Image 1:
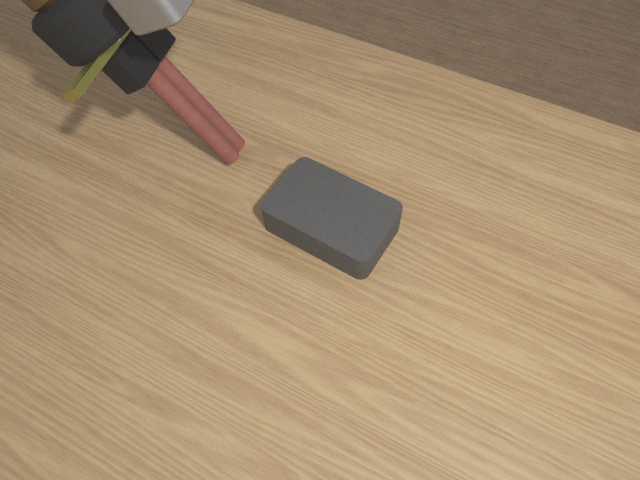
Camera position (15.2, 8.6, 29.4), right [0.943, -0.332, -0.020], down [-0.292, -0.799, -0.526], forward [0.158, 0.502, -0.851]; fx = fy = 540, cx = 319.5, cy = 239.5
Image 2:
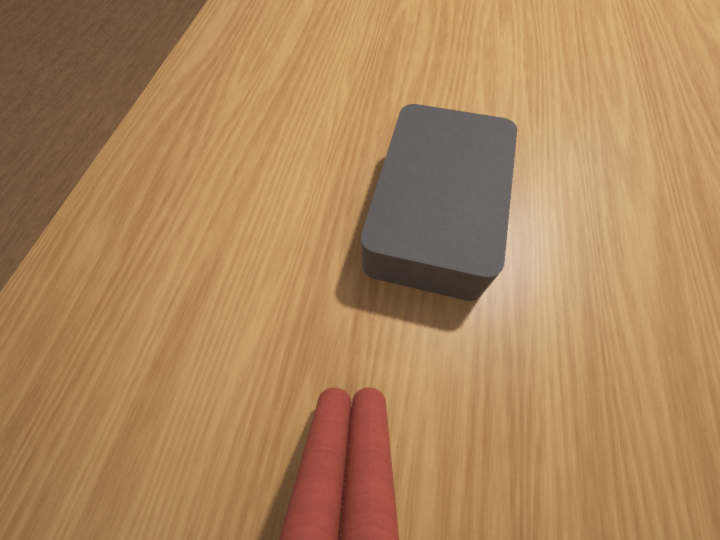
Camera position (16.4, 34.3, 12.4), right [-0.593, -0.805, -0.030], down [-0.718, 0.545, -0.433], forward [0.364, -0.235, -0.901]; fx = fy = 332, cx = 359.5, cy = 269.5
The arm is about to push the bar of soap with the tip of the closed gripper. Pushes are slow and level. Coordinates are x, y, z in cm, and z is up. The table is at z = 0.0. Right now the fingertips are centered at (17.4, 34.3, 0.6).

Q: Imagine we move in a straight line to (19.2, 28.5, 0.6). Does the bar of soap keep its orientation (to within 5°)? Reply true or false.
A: false

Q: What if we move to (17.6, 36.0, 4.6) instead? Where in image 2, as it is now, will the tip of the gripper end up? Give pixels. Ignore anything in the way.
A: (273, 433)
